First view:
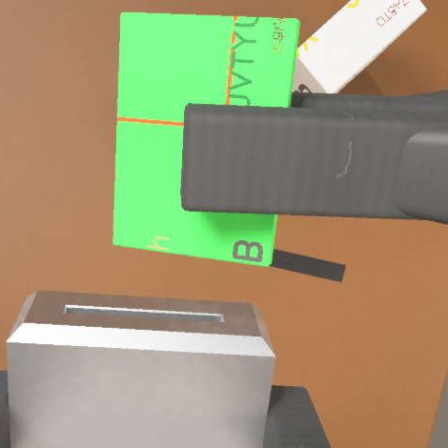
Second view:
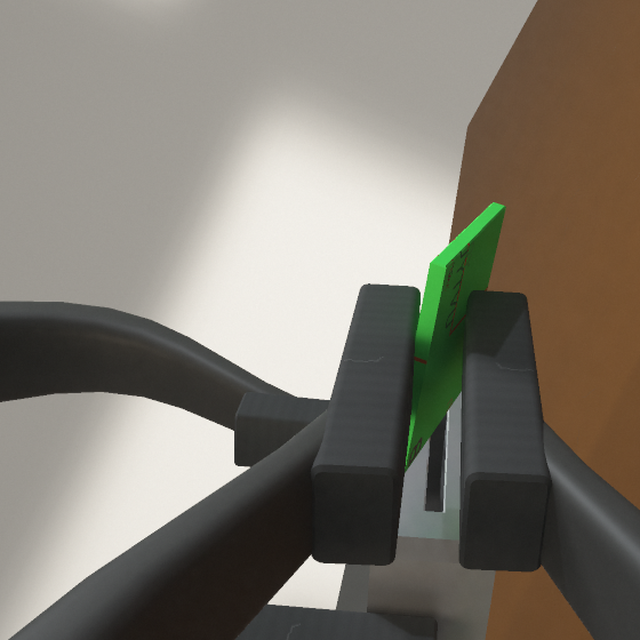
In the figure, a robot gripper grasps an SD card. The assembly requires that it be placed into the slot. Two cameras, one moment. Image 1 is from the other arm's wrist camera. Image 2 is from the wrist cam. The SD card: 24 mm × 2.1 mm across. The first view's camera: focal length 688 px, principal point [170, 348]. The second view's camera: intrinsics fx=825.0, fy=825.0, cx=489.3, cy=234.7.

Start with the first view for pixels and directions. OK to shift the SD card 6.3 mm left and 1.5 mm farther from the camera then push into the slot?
No. Swing the SD card's back end 5 deg closer to the camera, pivoting on its leading end. Turn it 20 deg counterclockwise, as seen from its back end. Then make that move, and slide it straight in.
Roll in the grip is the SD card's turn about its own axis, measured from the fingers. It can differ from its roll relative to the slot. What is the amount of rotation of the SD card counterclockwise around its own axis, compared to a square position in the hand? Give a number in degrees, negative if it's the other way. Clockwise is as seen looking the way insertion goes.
-20
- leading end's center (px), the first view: [190, 254]
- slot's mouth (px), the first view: [144, 313]
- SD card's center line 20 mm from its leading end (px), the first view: [201, 112]
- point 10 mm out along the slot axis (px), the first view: [147, 252]
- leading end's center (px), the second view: [430, 425]
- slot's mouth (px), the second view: [437, 454]
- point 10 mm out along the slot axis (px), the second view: [442, 403]
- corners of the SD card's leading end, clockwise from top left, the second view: [452, 382], [464, 387], [403, 475], [389, 470]
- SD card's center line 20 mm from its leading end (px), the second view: [455, 308]
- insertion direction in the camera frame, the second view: [-0.11, 0.90, 0.42]
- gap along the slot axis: 10.7 mm
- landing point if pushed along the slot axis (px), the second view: [424, 481]
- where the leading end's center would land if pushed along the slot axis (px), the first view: [184, 320]
